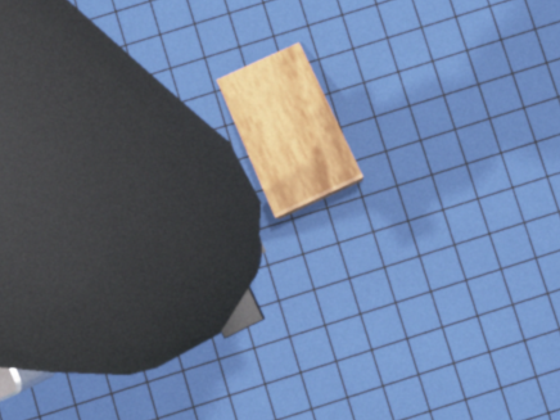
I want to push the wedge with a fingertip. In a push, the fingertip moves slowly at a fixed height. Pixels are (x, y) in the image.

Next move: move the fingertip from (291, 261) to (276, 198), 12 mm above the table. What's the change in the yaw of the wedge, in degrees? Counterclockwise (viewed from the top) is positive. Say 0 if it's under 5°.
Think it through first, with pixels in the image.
In the image, it goes mostly up.
The center of mass is at (297, 147).
The push's line passes left of the center of mass.
Pushing up, left of the center of mass, turns it clockwise.
Answer: -7
